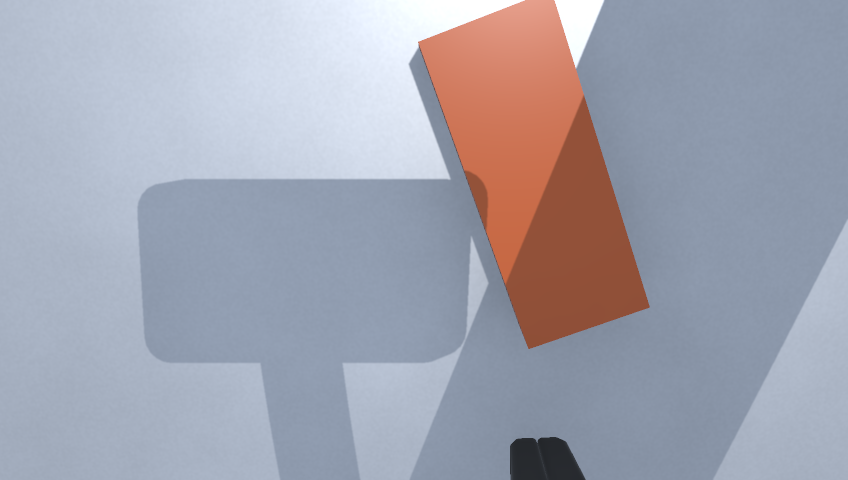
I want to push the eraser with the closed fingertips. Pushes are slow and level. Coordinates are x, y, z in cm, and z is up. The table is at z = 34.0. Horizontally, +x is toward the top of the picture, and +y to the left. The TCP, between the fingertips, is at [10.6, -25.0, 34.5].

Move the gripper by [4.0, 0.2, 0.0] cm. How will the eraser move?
It slides along with almost no turn.
